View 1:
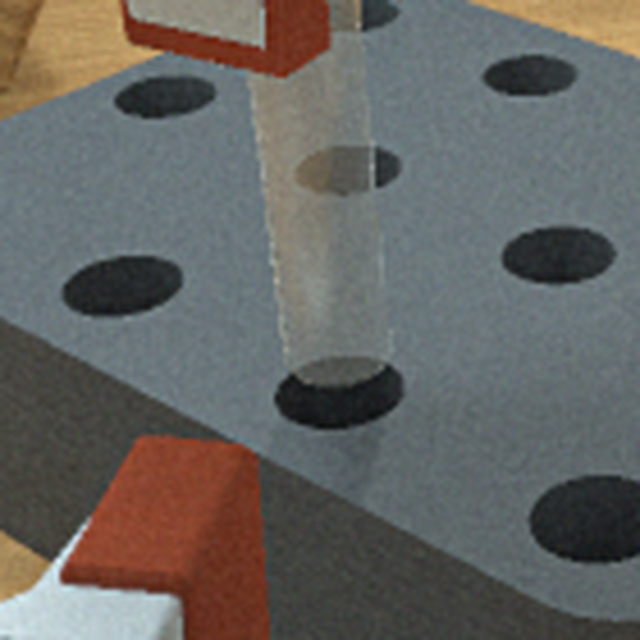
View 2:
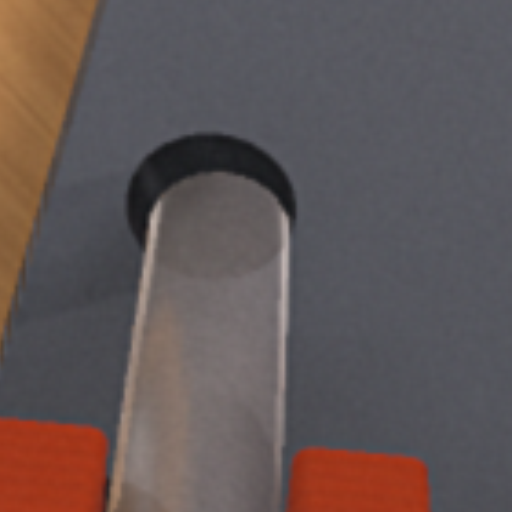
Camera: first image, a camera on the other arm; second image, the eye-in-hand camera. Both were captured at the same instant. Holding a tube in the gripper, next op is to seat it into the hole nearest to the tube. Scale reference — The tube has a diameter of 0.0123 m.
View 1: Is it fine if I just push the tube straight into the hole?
Yes. It's lined up and straight, so guide it straight in.
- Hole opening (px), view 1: (340, 391)
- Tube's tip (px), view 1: (339, 360)
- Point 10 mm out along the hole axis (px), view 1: (332, 320)
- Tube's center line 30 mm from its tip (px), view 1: (313, 134)
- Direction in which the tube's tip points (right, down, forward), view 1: [-0.01, 0.87, 0.49]
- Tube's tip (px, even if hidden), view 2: (219, 227)
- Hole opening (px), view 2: (210, 208)
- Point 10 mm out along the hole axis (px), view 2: (204, 268)
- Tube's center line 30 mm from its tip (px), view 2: (201, 433)
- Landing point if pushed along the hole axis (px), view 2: (221, 205)
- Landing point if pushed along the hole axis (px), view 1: (342, 386)
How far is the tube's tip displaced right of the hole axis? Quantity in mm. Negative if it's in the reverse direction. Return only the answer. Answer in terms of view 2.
1.0
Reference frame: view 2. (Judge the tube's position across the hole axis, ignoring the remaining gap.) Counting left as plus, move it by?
1.0 mm
